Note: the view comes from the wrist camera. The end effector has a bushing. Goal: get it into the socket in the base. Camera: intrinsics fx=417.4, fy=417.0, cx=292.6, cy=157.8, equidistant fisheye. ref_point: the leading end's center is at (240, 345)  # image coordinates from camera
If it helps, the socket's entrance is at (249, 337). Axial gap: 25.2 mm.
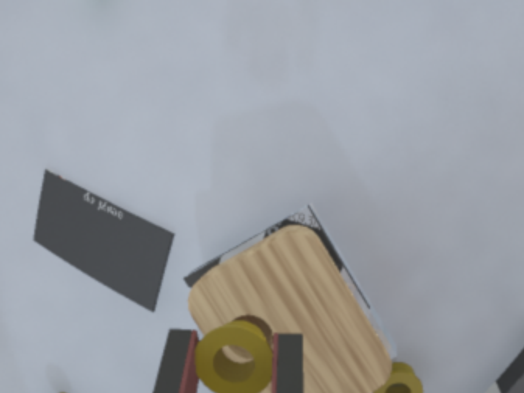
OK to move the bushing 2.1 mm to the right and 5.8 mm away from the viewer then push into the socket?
Yes. It's already straight, so go ahead.

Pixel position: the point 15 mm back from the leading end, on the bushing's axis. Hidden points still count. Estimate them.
(234, 363)

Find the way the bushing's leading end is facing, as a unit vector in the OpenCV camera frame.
[0.00, 0.08, 1.00]

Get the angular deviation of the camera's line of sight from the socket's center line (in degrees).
21°

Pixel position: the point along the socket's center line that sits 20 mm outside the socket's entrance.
(243, 356)

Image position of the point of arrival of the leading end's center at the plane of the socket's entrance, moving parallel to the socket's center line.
(248, 322)
